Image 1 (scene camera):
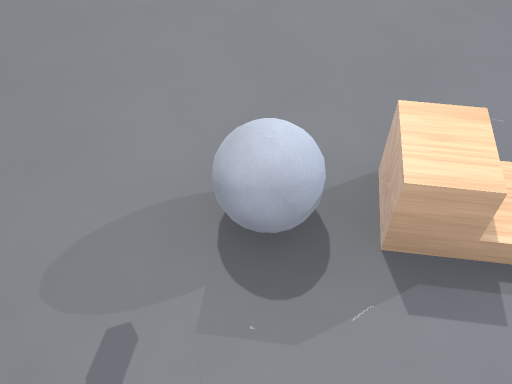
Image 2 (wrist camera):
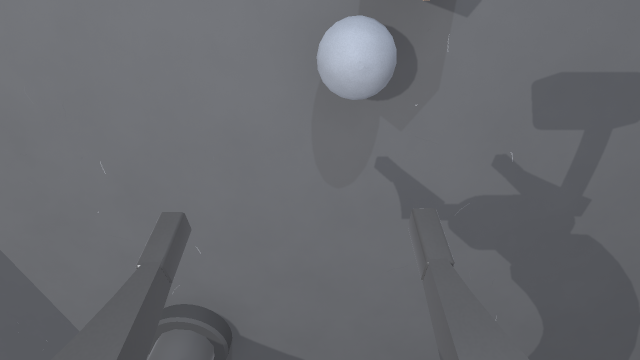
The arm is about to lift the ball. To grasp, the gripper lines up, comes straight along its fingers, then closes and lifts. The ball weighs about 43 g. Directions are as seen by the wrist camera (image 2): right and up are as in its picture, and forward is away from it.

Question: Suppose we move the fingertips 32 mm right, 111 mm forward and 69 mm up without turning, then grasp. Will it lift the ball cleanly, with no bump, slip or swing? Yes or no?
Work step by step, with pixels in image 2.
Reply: Open fingertips: [298, 101] and [412, 98]
Their height above the table: 27 mm
Way in: clear.
The fingers overlap it by 6 mm from their tips.
They meet a corner or a slope.
That's too steep for friction to hold.
Answer: No
